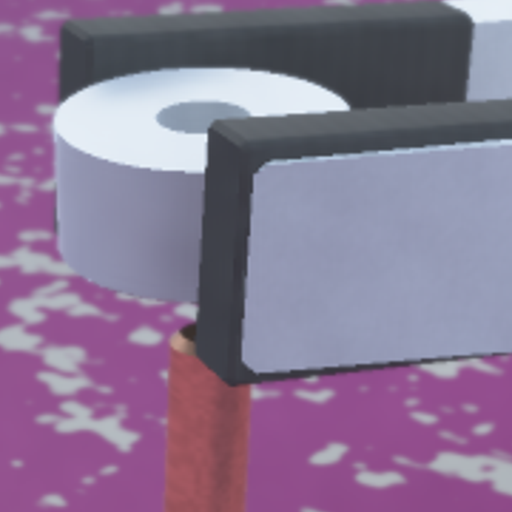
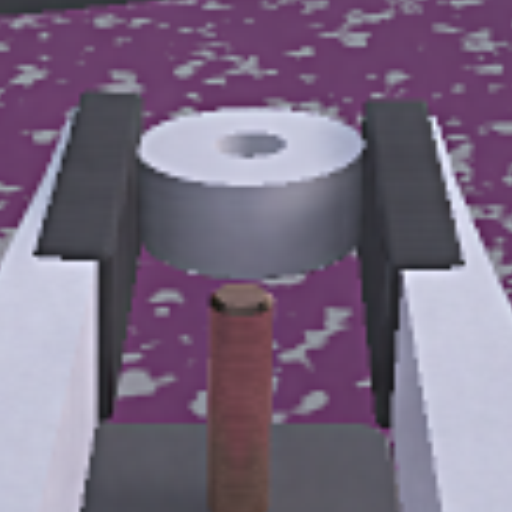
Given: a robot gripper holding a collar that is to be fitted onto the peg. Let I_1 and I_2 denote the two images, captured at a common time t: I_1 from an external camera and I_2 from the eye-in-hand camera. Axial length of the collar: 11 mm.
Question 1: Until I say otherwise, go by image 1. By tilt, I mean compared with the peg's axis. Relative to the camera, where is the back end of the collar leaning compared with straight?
Toward the camera
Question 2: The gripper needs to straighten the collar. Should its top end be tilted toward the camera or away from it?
away
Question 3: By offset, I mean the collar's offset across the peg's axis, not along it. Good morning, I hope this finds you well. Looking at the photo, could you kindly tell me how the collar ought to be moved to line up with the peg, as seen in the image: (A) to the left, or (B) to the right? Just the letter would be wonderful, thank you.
B
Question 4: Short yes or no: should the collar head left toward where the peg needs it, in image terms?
No
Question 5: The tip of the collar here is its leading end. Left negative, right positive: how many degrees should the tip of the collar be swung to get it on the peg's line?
-2°
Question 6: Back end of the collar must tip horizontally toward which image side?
Right
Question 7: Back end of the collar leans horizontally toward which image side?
Left
